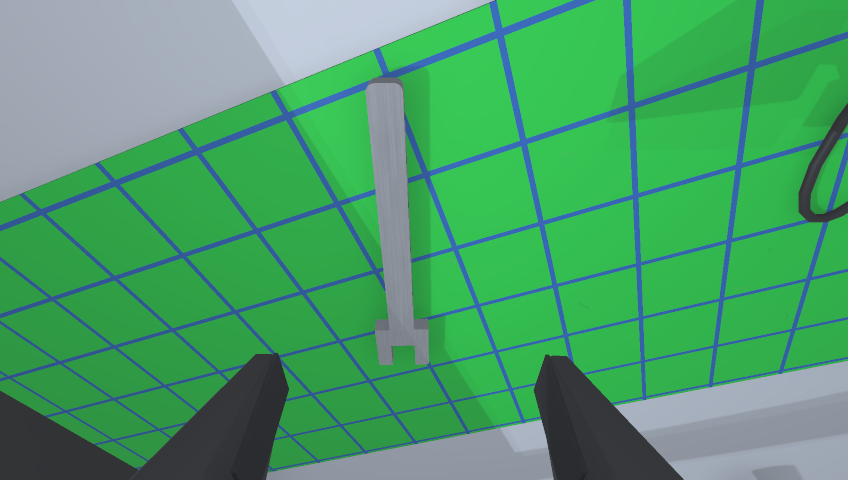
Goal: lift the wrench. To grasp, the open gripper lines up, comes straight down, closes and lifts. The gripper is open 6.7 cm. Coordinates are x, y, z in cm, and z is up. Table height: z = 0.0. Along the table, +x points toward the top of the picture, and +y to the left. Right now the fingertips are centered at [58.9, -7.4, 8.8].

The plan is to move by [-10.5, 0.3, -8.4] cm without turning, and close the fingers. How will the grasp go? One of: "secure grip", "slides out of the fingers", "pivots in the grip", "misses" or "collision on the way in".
secure grip

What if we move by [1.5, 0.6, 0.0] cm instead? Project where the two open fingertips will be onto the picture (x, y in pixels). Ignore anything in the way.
[245, 331] and [525, 334]

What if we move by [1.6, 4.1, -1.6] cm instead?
[135, 284] and [385, 287]

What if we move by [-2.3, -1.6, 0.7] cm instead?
[353, 440] and [588, 440]

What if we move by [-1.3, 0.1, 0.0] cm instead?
[291, 398] and [529, 399]

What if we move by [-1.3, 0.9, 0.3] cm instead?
[258, 410] and [500, 410]

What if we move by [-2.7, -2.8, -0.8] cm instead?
[395, 399] and [602, 400]
